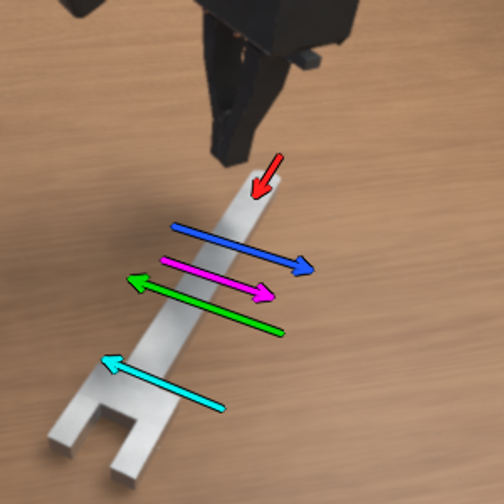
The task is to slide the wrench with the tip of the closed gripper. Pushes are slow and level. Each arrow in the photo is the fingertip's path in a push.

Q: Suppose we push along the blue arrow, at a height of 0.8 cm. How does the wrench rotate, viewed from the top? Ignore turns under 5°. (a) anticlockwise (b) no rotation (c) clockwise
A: c
